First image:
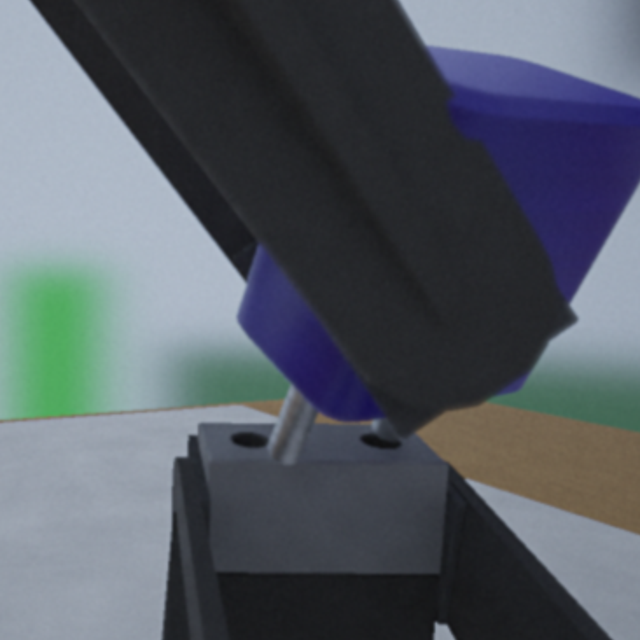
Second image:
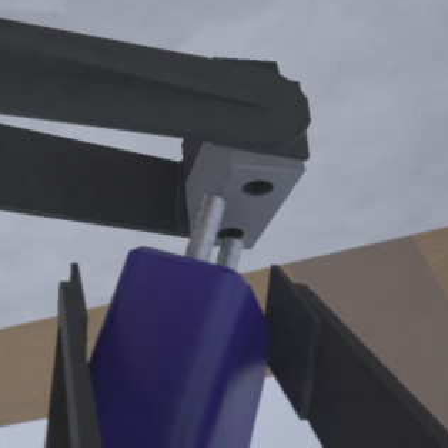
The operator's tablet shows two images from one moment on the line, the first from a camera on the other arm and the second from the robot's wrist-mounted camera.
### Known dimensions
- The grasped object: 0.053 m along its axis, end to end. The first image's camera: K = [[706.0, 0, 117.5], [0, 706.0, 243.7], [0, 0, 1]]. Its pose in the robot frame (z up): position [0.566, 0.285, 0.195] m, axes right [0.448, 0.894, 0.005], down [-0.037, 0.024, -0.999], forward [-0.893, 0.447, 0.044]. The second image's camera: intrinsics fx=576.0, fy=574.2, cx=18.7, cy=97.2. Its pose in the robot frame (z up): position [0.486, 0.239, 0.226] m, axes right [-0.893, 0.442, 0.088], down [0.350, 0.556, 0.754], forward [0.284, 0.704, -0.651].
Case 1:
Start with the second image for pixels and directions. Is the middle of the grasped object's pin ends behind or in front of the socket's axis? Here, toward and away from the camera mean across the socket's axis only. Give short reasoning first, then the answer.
The second image: leading end at (224, 219), socket at (243, 212)
The first image: leading end at (335, 443), socket at (315, 440)
Let g be the gap along the axis, d the offset away from the second image's camera, and s the offset to the right in the second image
s ≈ -3.8 mm
In the second image it looks 1.1 mm out along the axis: 0.87 g + 0.49 d + 0.01 s = 1.1
In the first image it looks 2.8 mm across the axis (right is positive): 0.8 d - 0.6 s = 2.8
Solving: g = 0.9 mm, d = 0.6 mm
Answer: Behind
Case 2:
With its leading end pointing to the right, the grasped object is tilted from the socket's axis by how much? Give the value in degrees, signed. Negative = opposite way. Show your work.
Leading end at (224, 219)
30 mm back along its center line: (183, 363)
If it were straight, that would be at (247, 373)
The difference has a component of 64.0 px to the left
At about 5.8 px/mm, that's 64.0 / 5.8 = 11.0 mm
Its rear end leans asin(11.0 / 30) = 22° that way, so its leading end points to the right
Answer: 22
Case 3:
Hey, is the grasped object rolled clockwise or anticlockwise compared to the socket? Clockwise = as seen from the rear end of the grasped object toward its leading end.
Anticlockwise
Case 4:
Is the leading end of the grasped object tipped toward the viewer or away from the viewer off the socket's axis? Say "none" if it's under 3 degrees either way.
Toward
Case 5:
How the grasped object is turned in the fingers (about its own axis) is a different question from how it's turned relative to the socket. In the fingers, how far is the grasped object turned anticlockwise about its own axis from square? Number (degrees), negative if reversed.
29
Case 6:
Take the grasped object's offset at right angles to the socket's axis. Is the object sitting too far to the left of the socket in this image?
Yes
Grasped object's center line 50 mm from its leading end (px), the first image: (488, 100)
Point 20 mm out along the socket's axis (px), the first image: (322, 305)
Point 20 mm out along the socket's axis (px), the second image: (259, 308)
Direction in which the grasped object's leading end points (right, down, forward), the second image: [0.41, -0.80, 0.44]
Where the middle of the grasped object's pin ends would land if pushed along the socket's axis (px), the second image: (224, 215)
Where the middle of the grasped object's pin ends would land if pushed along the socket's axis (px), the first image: (335, 450)
